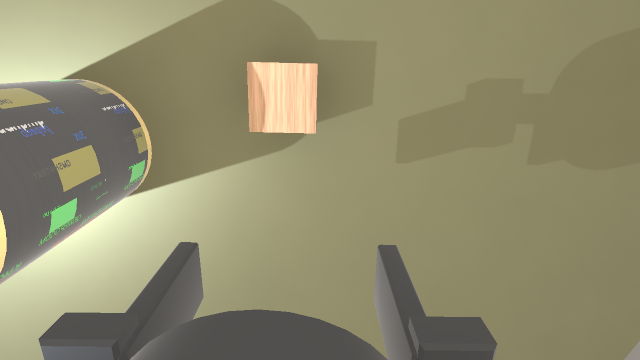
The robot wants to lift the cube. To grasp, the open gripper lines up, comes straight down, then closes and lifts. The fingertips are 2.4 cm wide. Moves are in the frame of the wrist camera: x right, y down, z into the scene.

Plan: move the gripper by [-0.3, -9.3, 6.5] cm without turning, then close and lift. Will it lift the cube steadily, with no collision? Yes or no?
Yes
